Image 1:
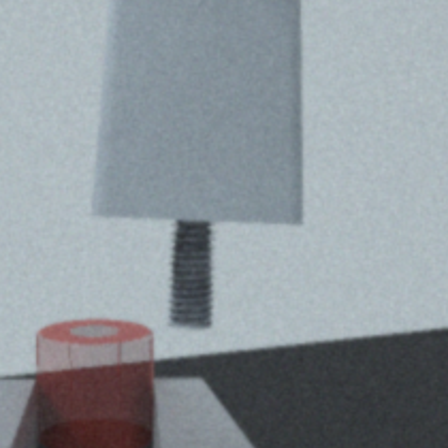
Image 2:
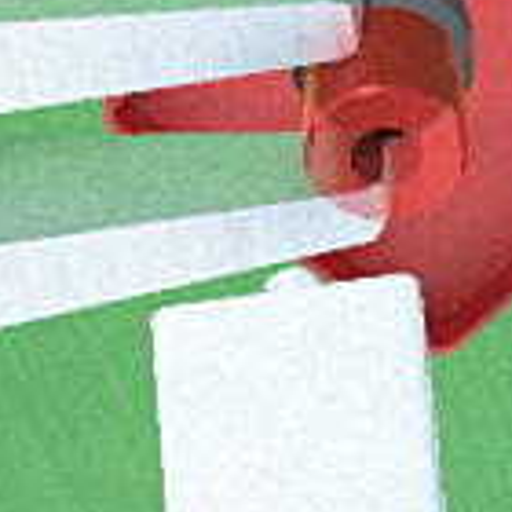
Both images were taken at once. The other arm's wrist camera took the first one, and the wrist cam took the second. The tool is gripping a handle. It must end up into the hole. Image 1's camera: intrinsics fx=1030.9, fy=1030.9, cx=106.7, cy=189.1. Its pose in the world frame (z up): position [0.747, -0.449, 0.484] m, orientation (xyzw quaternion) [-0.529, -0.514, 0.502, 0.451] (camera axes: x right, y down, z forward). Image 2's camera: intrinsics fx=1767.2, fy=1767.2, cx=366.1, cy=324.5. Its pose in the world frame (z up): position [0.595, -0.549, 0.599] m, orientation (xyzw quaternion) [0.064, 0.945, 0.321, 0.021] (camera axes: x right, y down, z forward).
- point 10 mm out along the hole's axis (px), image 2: x=388, y=219
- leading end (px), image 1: x=189, y=326
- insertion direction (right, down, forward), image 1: [0.01, 1.00, 0.09]
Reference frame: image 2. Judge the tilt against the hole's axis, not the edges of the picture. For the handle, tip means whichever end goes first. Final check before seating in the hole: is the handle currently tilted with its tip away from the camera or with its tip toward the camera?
It is tilted with its tip 2° toward the camera.
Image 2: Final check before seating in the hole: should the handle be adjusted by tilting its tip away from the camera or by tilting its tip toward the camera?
It should be adjusted by tilting its tip 2° away from the camera.
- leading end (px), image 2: x=292, y=289
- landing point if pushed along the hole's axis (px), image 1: x=189, y=350
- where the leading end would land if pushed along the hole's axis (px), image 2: x=293, y=269
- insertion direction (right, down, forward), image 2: [-0.01, -0.65, 0.76]
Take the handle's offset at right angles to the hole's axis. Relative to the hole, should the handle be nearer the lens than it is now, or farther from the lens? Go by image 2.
Nearer
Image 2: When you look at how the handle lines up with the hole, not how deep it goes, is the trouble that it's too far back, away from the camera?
Yes
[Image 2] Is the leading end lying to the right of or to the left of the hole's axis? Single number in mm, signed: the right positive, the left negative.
-9.3
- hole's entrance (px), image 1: x=94, y=331
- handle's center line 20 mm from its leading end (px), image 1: x=195, y=169
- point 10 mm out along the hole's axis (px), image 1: x=94, y=259
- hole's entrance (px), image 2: x=386, y=157
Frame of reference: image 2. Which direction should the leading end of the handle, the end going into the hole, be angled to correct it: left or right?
right
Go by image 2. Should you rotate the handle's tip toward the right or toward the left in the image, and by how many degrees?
Toward the right, 4°
